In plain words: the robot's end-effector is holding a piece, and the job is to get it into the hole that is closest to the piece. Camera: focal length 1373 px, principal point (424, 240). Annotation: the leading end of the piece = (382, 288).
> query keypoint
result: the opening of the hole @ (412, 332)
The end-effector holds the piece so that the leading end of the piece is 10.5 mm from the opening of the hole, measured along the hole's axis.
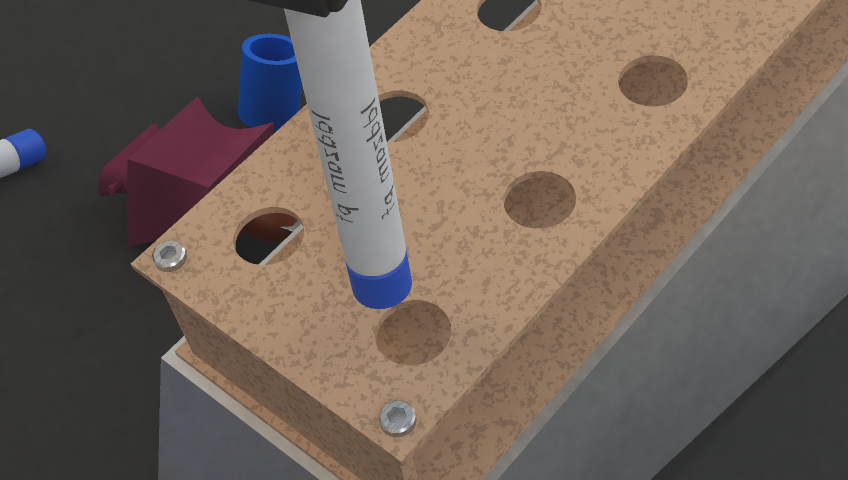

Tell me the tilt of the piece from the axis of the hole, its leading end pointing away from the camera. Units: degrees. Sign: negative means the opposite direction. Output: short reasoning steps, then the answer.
Leading end at (382, 288)
50 mm back along its center line: (339, 83)
If it were straight, that would be at (333, 92)
The difference has a component of 8.4 px away from the camera
At about 5.02 px/mm, that's 8.4 / 5.02 = 1.7 mm
Its back end leans asin(1.7 / 50) = 2° that way, so its leading end points toward the camera
Answer: -2

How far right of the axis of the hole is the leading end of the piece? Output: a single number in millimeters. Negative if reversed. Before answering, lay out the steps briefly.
Leading end at (382, 288), hole at (412, 332)
Gap along the axis ≈ 10.5 mm
Pushed straight in, it lands at (391, 320)
Its miss has a component of 18.6 px left
Scale that way ≈ 5.6 px/mm
Offset = 18.6 / 5.6 = 3.3 mm
Answer: -3.3

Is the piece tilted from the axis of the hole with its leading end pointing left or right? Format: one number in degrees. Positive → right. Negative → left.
-1

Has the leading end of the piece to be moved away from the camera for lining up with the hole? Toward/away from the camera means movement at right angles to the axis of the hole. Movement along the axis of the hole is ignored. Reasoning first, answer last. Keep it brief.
Leading end at (382, 288), hole at (412, 332)
Gap along the axis ≈ 10.5 mm
Pushed straight in, it lands at (391, 320)
Its miss has a component of 16.1 px away from the camera
Scale that way ≈ 4.67 px/mm
Offset = 16.1 / 4.67 = 3.4 mm
Answer: No

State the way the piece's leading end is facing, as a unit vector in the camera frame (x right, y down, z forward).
[0.10, 0.62, 0.78]
